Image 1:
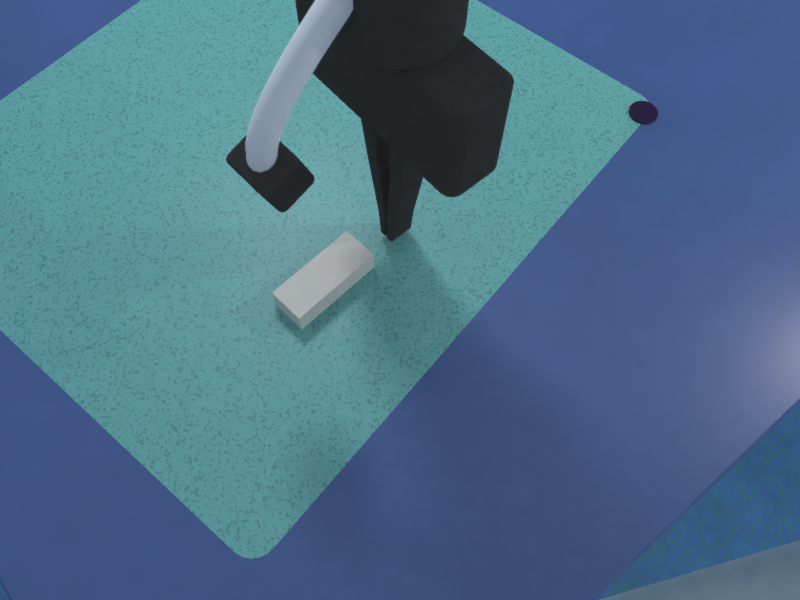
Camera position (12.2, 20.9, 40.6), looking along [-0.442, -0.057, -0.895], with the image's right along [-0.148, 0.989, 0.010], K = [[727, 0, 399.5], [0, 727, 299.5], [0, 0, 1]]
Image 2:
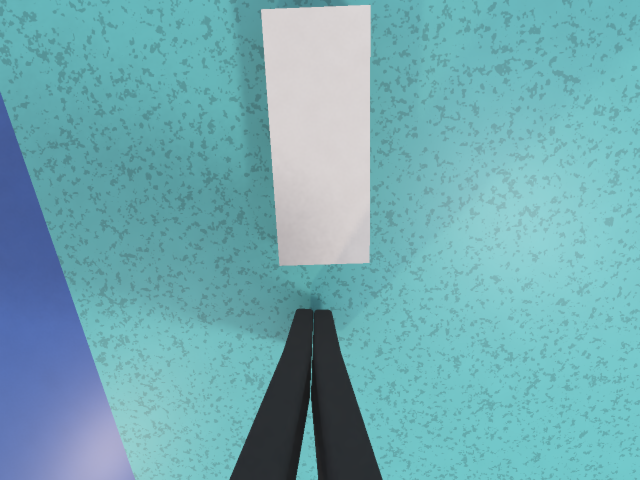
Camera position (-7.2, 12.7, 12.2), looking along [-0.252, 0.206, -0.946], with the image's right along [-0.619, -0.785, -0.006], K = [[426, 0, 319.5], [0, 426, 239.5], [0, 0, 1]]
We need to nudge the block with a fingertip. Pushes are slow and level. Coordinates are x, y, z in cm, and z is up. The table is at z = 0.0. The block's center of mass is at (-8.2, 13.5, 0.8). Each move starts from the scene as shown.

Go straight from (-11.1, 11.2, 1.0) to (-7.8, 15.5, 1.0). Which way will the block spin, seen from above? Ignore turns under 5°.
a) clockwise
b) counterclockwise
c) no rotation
a

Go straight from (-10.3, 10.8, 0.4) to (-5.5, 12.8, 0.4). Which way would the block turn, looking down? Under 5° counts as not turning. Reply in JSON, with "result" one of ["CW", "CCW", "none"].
{"result": "CCW"}

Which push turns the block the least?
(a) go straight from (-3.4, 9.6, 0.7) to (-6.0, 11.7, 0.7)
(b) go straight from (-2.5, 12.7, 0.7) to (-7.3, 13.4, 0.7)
(a)

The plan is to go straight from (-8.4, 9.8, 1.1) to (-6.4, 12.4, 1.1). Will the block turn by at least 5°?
Yes

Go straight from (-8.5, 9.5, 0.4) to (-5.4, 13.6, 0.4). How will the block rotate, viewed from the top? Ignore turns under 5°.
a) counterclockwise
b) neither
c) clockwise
a

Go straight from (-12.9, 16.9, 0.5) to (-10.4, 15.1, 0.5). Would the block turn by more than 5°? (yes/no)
no

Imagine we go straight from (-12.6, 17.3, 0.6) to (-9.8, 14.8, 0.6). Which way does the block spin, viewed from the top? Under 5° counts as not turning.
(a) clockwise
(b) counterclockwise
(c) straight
c

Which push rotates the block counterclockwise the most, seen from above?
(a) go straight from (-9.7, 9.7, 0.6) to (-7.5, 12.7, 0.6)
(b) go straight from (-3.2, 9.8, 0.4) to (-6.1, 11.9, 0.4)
(a)

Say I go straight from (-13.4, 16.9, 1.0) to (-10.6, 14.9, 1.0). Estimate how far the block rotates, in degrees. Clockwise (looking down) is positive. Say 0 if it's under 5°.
0

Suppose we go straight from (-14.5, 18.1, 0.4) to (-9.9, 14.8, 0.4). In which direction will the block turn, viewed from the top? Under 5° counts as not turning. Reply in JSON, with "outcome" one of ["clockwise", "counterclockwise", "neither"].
{"outcome": "neither"}
